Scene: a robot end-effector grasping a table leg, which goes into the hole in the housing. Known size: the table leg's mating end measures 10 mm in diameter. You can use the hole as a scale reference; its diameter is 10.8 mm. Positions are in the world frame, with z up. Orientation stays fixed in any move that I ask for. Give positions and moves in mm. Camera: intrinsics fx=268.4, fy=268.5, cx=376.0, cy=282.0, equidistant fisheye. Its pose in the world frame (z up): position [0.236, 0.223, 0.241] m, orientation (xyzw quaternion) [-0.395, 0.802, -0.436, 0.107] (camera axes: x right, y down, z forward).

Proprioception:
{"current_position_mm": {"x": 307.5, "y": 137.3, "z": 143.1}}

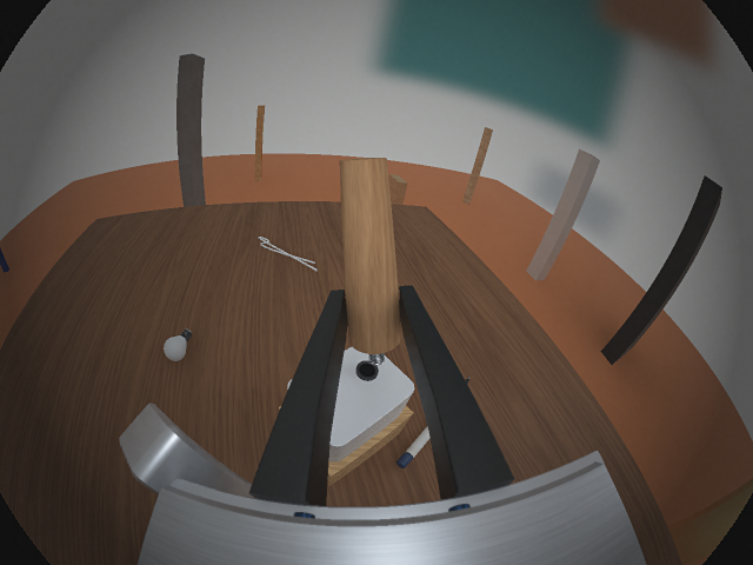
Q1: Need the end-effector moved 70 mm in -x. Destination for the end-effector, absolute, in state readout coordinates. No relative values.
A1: {"x": 237.5, "y": 137.3, "z": 143.1}
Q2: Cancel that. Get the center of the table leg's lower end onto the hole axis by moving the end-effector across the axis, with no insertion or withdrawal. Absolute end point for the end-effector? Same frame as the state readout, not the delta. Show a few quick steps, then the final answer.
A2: Now at {"x": 307.5, "y": 137.3, "z": 143.1}
Move by {"x": 2.8, "y": 3.4, "z": 0.0}
x: 307.5 + 2.8 = 310.3
y: 137.3 + 3.4 = 140.7
z: 143.1 + 0.0 = 143.1
Answer: {"x": 310.3, "y": 140.7, "z": 143.1}
